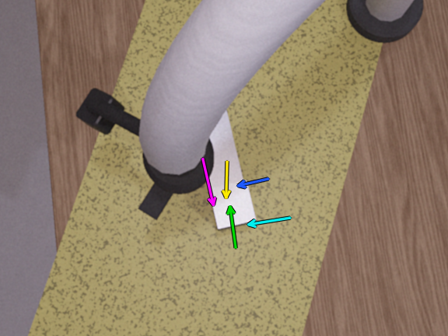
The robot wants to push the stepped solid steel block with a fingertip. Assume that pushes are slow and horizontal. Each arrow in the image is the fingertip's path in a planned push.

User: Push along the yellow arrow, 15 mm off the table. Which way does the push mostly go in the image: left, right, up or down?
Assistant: down

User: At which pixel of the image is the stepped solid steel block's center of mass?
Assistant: [226, 187]

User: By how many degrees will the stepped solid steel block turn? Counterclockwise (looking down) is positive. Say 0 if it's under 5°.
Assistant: 0
